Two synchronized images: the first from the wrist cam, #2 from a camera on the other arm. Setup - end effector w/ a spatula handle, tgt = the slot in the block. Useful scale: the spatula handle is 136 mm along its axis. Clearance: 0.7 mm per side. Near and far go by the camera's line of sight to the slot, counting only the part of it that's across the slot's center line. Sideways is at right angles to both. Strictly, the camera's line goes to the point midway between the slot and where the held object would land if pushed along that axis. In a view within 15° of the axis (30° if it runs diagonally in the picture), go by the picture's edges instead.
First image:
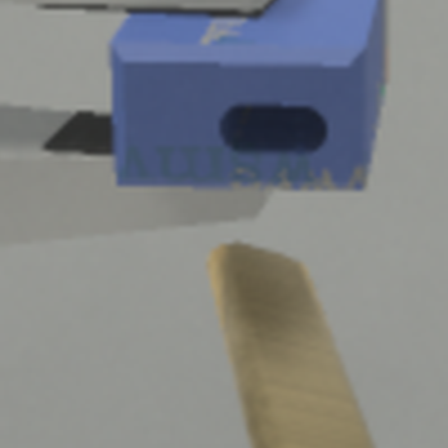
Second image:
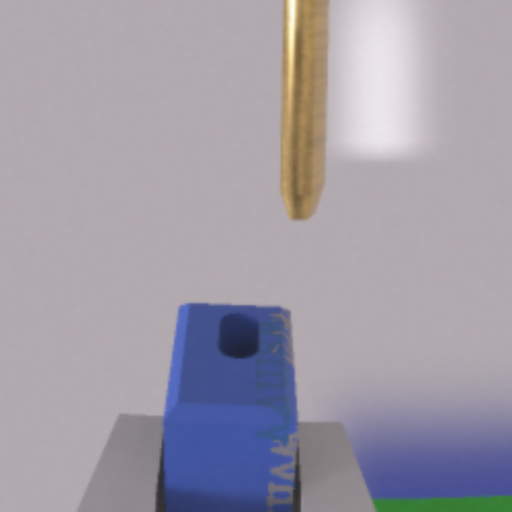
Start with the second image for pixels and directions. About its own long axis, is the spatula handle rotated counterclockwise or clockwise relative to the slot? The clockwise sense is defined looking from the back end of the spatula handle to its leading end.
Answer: Clockwise
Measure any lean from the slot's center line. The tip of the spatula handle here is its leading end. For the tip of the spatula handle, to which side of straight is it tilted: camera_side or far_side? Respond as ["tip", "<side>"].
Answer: ["tip", "camera_side"]
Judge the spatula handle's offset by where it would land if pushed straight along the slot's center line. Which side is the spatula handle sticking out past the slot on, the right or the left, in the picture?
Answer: right
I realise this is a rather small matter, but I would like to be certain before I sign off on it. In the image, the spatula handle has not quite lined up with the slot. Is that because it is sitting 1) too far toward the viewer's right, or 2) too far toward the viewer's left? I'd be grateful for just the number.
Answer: 1
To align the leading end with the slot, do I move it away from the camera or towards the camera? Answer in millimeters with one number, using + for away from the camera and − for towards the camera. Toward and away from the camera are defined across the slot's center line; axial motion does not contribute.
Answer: 0
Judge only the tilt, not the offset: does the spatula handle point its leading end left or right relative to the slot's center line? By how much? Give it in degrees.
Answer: Right, 2.7°
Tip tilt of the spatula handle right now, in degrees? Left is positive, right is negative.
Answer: -2.7°
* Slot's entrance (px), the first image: x=273, y=129
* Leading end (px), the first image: x=254, y=258
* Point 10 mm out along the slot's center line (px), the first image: x=263, y=158
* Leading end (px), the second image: x=302, y=215
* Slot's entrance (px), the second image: x=239, y=334
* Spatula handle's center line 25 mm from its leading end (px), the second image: x=306, y=33
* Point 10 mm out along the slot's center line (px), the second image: x=241, y=275
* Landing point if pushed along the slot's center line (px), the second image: x=293, y=336
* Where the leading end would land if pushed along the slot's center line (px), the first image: x=274, y=194
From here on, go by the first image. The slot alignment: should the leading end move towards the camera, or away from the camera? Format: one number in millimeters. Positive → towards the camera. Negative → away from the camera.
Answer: 8
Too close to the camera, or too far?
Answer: Too far.
